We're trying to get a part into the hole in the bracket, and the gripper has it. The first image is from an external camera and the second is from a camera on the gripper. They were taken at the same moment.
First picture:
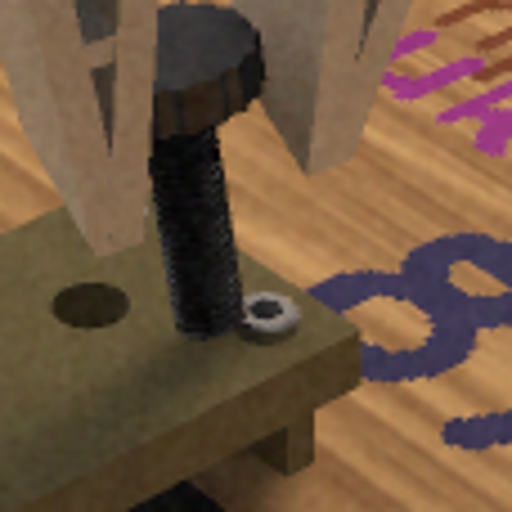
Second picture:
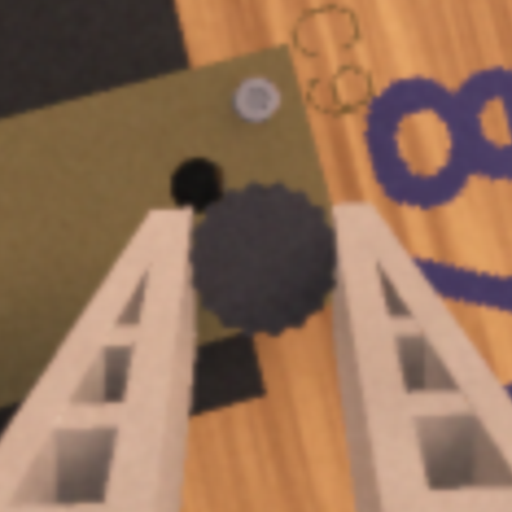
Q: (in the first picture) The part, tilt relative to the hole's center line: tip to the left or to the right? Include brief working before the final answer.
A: Tip at (210, 321)
20 mm back along its center line: (175, 108)
If it were straight, that would be at (206, 112)
The difference has a component of 30.8 px to the left
At about 13.04 px/mm, that's 30.8 / 13.04 = 2.4 mm
Its rear end leans asin(2.4 / 20) = 7° that way, so its tip points to the right
=> right

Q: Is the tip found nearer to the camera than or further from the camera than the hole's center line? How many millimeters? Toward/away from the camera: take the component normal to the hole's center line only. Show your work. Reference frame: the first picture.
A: Tip at (210, 321), hole at (90, 305)
Gap along the axis ≈ 2.2 mm
Pushed straight in, it lands at (210, 342)
Its miss has a component of 41.3 px nearer to the camera
Scale that way ≈ 7.2 px/mm
Offset = 41.3 / 7.2 = 5.7 mm
=> nearer, 5.7 mm

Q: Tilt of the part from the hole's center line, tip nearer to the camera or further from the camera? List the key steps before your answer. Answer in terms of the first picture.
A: If it were straight, the part would be seen about 54° from end-on
It's seen about 57° from end-on
Its rear end leans 57 - 54 = 3° further from the camera, so its tip points nearer to the camera
=> nearer
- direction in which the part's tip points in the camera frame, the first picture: [0.21, 0.81, 0.54]
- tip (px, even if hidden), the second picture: (259, 266)
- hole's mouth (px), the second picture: (198, 185)
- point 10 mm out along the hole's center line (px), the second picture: (204, 186)
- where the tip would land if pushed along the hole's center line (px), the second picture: (257, 265)
